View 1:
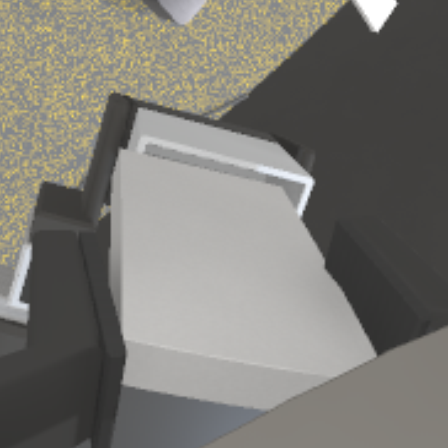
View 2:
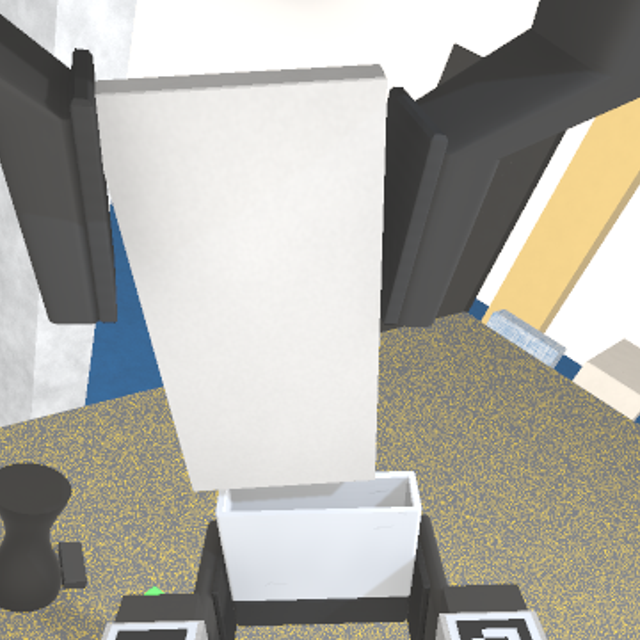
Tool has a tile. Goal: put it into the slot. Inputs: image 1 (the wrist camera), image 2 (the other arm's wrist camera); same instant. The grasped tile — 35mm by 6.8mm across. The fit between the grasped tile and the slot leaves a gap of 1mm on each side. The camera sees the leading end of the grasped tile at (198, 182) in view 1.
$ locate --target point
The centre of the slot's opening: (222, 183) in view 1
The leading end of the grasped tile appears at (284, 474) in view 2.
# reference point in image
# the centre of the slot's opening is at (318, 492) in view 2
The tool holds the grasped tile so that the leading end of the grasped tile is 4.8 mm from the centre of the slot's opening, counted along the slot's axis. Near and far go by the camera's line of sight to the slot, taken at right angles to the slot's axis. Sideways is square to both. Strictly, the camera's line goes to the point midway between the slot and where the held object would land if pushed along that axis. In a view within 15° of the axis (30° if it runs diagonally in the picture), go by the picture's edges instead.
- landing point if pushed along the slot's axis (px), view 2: (285, 492)
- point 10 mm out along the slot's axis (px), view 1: (232, 200)
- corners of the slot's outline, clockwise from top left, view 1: (146, 143), (306, 184), (292, 221), (134, 182)
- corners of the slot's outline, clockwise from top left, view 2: (228, 481), (407, 476), (412, 505), (224, 510)
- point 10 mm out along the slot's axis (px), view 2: (317, 453)
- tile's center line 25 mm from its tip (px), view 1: (215, 238)

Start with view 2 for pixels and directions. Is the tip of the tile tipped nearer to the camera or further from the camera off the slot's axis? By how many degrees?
2.9° further

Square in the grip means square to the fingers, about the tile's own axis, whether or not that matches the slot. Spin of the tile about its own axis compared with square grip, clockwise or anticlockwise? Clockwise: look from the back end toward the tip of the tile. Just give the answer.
clockwise
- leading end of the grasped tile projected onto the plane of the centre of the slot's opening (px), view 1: (194, 175)

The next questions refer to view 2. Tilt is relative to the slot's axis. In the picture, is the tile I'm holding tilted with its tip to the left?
No

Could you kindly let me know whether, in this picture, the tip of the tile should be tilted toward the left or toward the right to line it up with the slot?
The tip should be tilted toward the left.

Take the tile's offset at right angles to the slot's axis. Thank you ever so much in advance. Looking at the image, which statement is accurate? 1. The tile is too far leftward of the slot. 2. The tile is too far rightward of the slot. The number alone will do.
1

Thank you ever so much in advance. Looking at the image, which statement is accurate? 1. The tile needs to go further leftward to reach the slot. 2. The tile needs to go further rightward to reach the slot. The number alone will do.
2

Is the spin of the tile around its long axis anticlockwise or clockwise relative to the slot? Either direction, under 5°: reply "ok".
ok

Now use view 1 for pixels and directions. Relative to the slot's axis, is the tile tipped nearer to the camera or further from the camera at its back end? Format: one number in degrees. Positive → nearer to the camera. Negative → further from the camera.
-1.0
